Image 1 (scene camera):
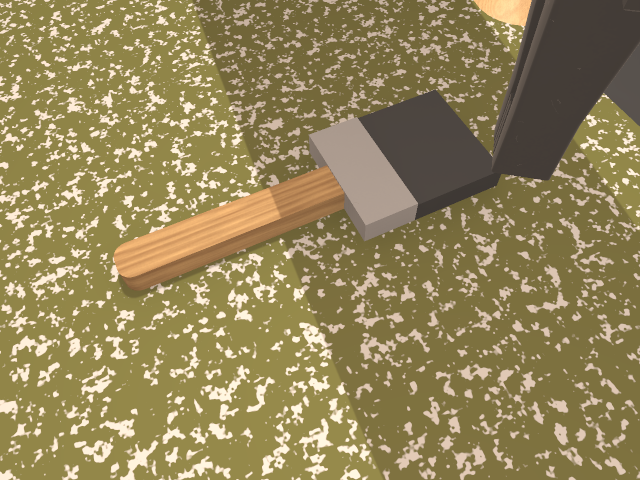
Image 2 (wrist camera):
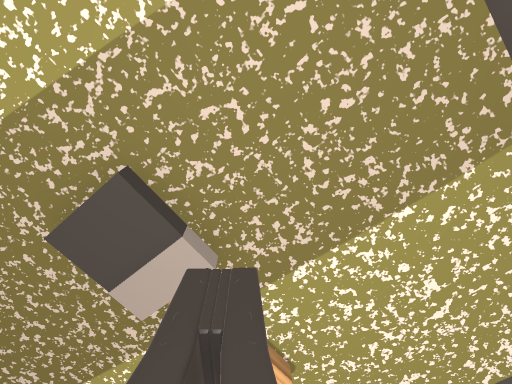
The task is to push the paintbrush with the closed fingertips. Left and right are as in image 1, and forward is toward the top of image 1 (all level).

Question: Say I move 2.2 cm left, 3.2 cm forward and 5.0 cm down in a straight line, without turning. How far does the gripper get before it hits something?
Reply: All the way
